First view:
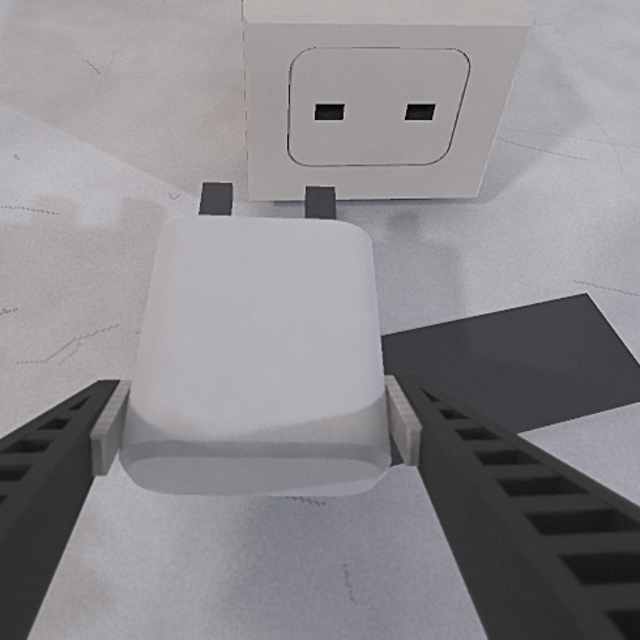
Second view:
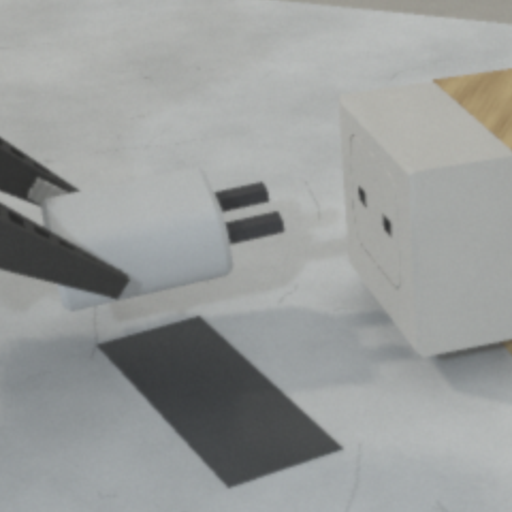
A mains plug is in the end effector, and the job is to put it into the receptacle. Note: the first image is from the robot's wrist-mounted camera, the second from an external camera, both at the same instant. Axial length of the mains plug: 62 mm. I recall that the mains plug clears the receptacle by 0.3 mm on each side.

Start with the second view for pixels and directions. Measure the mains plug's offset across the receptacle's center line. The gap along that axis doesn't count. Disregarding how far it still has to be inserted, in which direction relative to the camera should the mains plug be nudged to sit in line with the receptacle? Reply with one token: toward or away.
toward
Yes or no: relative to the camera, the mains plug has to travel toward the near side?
Yes
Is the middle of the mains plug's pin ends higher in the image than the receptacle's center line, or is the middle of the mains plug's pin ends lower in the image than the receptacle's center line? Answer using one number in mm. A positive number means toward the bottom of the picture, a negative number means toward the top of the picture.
-5.8
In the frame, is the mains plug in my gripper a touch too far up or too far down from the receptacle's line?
up
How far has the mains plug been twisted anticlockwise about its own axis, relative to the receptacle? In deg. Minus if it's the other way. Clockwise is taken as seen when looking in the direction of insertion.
-1
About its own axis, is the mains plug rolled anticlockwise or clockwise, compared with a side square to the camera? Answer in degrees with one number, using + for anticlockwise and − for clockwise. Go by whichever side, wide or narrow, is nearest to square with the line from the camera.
-24
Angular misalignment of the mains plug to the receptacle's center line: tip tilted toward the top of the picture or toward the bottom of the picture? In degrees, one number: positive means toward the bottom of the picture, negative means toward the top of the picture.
-3
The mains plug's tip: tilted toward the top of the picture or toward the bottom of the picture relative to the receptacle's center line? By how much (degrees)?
3° up
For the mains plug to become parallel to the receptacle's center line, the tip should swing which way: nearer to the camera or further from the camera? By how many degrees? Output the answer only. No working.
5° further
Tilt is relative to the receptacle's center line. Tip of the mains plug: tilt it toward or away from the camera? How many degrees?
Away, 5°
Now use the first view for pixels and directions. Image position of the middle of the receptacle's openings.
(375, 112)
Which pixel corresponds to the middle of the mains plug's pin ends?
(269, 189)
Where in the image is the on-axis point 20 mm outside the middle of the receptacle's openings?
(388, 165)
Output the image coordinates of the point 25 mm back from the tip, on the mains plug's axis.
(265, 283)
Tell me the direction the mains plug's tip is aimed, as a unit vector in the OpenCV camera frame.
[-0.01, -0.79, 0.62]
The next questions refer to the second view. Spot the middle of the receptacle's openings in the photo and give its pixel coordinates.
(374, 210)
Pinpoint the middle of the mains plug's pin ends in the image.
(274, 206)
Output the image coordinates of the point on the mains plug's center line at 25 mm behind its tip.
(186, 225)
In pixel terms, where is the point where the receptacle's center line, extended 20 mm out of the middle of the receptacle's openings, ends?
(303, 222)
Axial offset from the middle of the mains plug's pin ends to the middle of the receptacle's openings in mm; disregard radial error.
21.5 mm
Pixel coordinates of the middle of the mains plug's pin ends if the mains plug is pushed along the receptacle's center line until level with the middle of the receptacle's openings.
(347, 194)
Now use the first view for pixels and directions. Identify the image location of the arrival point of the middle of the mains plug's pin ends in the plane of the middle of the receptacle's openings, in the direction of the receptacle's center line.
(266, 130)
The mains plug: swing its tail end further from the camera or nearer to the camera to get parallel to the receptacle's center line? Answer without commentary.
nearer
